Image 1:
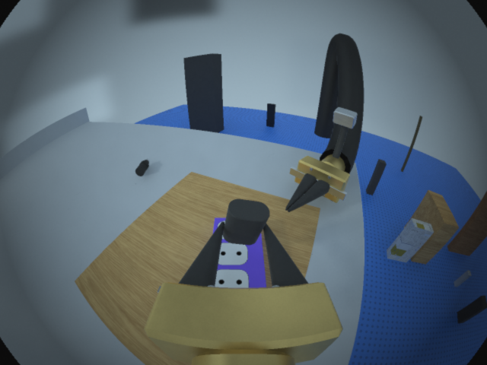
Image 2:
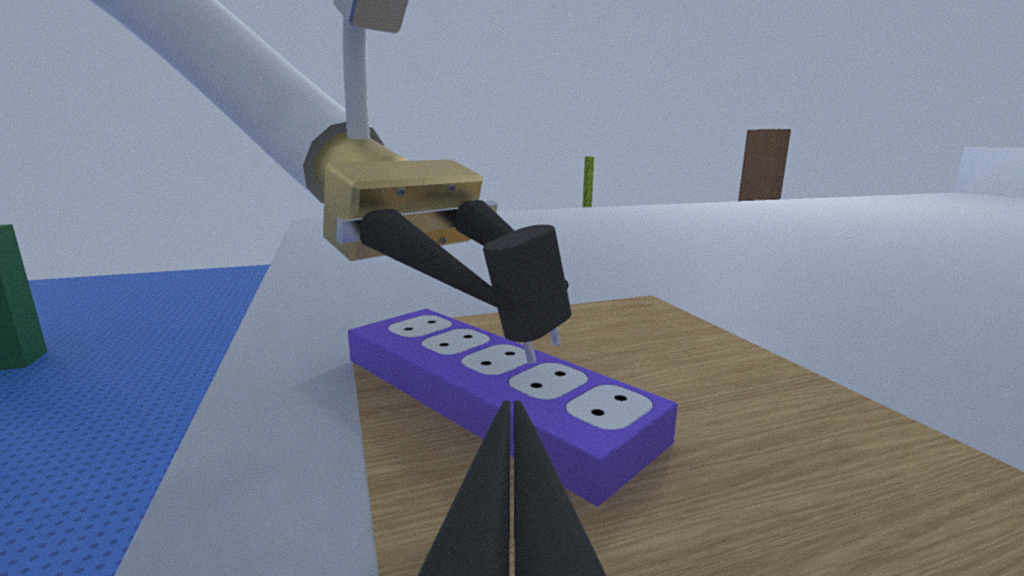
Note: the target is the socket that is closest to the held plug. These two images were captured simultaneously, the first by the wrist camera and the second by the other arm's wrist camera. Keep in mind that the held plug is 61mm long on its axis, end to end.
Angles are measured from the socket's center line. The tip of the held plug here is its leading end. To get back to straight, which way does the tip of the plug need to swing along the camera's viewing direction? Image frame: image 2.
Toward the camera
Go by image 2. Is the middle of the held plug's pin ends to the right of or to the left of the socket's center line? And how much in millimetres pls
Left, 2.2 mm
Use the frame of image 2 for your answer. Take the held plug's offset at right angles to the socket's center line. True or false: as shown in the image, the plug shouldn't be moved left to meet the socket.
True
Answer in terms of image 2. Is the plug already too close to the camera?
Yes
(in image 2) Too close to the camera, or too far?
Too close.
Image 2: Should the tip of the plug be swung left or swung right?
It should be swung left.
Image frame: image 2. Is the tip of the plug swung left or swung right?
It's swung right.
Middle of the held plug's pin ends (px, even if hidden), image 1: (237, 241)
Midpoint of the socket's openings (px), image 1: (231, 253)
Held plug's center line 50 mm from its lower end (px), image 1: (247, 216)
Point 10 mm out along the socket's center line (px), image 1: (230, 249)
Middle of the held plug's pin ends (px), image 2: (544, 353)
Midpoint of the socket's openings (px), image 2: (548, 379)
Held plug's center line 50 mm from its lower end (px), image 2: (523, 258)
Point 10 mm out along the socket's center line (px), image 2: (549, 361)
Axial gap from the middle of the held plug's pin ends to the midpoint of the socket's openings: 18.7 mm
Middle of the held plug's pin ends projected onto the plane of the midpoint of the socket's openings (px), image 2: (544, 387)
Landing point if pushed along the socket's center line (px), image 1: (238, 250)
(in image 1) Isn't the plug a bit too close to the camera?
No
